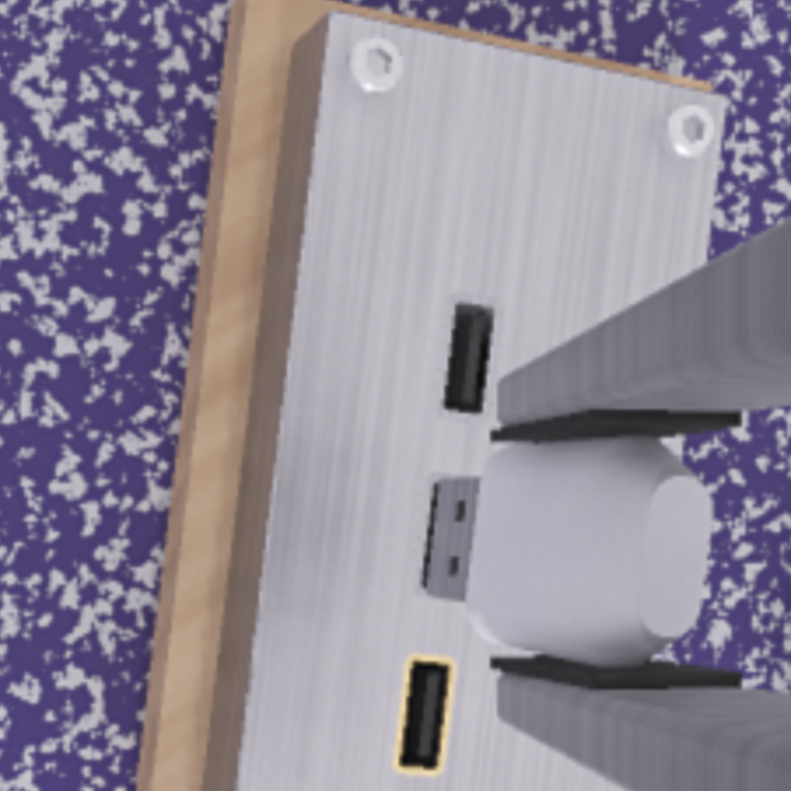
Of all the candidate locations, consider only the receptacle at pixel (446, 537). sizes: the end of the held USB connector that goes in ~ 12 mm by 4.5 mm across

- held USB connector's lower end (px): (452, 539)
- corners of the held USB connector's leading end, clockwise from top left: (439, 476), (480, 482), (465, 601), (424, 596)
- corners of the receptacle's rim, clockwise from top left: (433, 480), (473, 485), (460, 593), (420, 588)
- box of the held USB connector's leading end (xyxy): [424, 476, 480, 601]
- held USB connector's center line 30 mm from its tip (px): (620, 552)
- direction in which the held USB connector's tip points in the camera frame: [-0.23, -0.04, 0.97]
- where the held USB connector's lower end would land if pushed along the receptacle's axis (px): (371, 532)
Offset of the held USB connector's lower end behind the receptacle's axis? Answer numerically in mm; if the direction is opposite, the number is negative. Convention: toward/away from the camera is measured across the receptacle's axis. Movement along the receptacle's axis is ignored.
-9
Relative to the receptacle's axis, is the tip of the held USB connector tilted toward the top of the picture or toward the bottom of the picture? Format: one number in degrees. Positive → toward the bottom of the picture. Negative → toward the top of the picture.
0
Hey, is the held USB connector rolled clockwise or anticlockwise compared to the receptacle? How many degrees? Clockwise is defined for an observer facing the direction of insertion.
0°
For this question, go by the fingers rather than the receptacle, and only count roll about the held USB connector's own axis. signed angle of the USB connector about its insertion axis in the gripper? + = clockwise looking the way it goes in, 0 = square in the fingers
+6°
